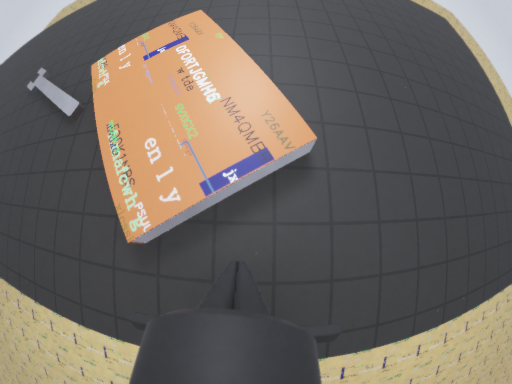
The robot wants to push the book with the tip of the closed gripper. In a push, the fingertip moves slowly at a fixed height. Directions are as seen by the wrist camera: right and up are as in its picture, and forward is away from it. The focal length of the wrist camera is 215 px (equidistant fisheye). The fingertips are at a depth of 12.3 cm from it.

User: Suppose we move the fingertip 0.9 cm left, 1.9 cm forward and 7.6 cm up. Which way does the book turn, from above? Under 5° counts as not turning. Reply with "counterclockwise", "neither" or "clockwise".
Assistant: counterclockwise

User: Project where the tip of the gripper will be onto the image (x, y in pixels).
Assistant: (227, 143)

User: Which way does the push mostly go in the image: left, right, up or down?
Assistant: up

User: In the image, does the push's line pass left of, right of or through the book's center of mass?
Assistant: Right of it
